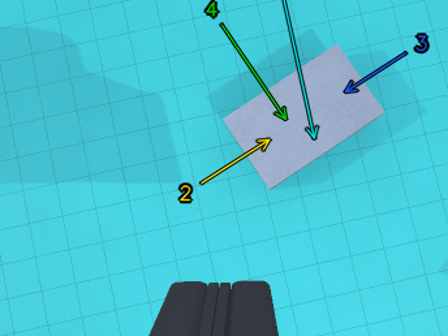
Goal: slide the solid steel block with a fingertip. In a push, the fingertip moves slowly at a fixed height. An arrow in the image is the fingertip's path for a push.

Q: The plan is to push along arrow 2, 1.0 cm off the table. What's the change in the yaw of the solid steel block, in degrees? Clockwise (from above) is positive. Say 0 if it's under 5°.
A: 0
